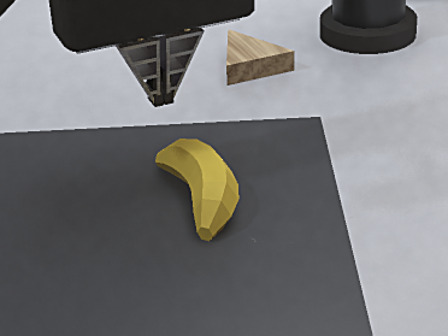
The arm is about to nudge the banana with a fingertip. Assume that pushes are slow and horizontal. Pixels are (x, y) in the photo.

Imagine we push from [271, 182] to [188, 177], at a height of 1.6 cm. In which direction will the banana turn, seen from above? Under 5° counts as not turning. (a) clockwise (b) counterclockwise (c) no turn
a
